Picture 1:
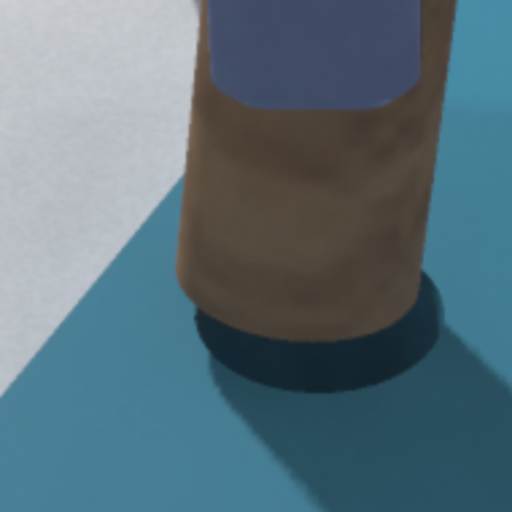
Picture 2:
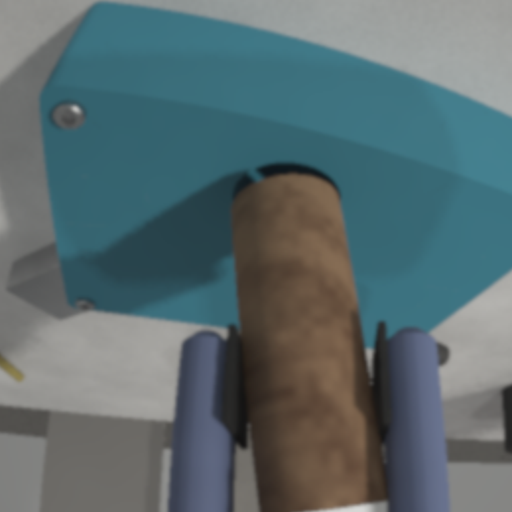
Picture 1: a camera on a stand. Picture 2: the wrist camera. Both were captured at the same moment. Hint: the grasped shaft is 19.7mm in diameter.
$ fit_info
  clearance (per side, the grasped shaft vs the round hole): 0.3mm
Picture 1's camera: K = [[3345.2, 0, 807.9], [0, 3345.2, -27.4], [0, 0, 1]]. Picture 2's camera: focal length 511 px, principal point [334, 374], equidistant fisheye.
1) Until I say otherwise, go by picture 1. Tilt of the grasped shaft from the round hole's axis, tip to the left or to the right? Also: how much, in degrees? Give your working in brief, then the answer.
Tip at [297, 275]
10 mm back along its center line: [310, 168]
If it were straight, that would be at [299, 176]
The difference has a component of 10.6 px to the right
At about 12.69 px/mm, that's 10.6 / 12.69 = 0.8 mm
Its tail end leans asin(0.8 / 10) = 5° that way, so its tip points to the left
Final answer: 5 deg left
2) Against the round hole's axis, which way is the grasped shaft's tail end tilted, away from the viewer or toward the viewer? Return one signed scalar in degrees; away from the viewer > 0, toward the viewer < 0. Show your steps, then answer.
Tip at [297, 275]
10 mm back along its center line: [310, 168]
If it were straight, that would be at [299, 176]
The difference has a component of 9.5 px away from the viewer
At about 7.54 px/mm, that's 9.5 / 7.54 = 1.3 mm
Its tail end leans asin(1.3 / 10) = 7° that way, so its tip points toward the viewer
Final answer: 7
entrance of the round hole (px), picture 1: [320, 312]
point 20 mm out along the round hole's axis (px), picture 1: [324, 113]
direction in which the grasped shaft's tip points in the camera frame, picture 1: [-0.16, 0.89, 0.42]
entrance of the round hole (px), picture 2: [286, 198]
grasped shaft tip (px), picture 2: [285, 208]
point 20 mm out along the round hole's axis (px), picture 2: [282, 291]
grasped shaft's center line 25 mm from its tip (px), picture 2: [301, 336]
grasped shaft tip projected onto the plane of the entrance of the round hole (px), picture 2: [286, 192]
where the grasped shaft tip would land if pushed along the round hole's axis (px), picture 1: [297, 311]
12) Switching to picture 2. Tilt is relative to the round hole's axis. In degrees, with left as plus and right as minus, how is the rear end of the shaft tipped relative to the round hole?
-8°
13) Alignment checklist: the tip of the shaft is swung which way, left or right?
left
